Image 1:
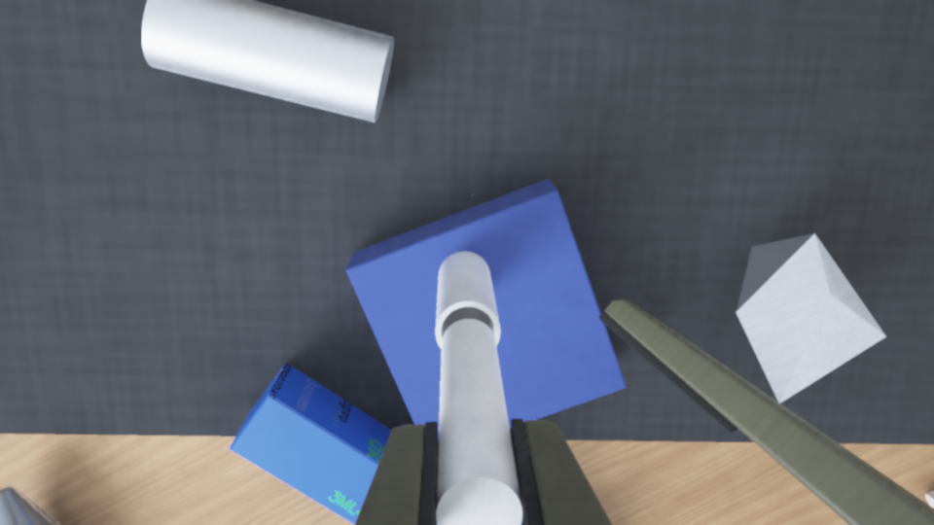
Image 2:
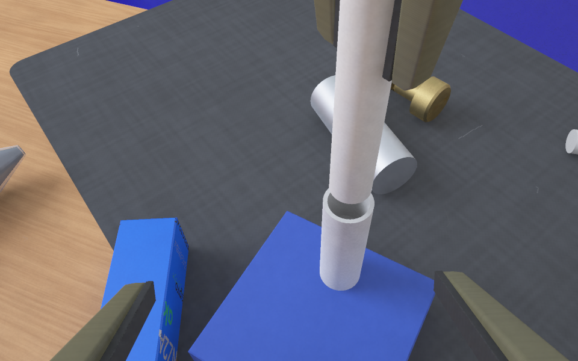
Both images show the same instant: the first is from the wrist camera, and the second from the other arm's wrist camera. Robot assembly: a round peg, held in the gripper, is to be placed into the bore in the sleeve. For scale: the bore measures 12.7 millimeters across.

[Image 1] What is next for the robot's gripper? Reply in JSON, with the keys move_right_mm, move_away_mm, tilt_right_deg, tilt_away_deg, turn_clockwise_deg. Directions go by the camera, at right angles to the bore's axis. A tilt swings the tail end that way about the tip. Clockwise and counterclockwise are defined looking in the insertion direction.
{"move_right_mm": 0.0, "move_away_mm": 0.0, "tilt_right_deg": 0, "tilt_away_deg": 0, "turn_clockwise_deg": 0}
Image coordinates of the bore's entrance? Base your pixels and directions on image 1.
(467, 332)
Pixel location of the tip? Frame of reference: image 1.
(468, 344)
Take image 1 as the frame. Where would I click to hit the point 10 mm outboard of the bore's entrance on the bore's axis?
(468, 348)
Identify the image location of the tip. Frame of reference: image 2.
(350, 186)
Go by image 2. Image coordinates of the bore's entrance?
(348, 201)
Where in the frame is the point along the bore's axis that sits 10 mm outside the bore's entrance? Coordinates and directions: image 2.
(351, 181)
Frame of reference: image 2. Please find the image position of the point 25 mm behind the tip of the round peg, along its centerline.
(357, 124)
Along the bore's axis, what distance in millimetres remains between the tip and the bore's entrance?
7.5 mm
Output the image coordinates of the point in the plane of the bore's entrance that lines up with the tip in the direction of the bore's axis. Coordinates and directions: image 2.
(348, 201)
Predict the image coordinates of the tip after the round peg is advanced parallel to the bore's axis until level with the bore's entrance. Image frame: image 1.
(467, 332)
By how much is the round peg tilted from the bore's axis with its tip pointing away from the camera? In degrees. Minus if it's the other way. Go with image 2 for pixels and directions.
0
